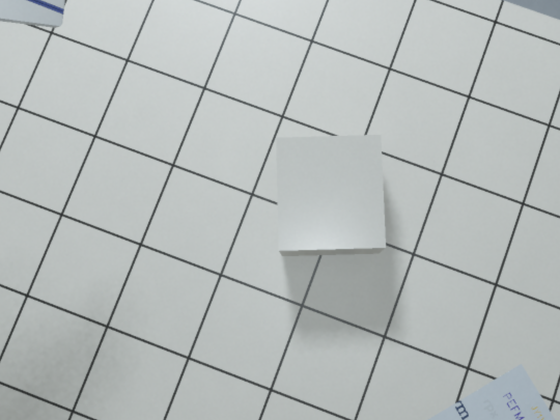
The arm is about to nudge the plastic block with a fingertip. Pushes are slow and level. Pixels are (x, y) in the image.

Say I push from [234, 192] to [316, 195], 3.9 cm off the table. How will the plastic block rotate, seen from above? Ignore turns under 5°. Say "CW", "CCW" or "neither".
neither
